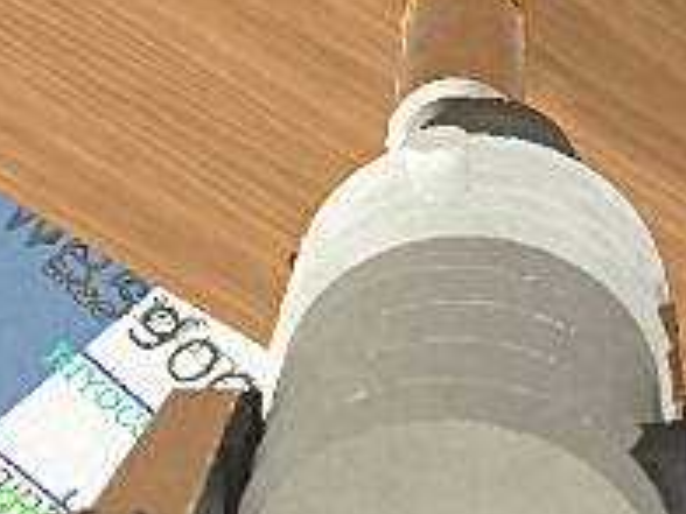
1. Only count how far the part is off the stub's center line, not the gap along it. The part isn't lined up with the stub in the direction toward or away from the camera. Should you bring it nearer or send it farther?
Farther
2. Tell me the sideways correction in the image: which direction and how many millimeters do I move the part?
Left, 5 mm
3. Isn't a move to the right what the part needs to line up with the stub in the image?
No
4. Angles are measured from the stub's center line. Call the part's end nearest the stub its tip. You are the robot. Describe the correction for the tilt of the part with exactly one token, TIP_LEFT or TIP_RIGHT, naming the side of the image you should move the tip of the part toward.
TIP_LEFT
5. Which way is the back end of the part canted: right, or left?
It's canted left.
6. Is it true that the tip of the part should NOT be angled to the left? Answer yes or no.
no
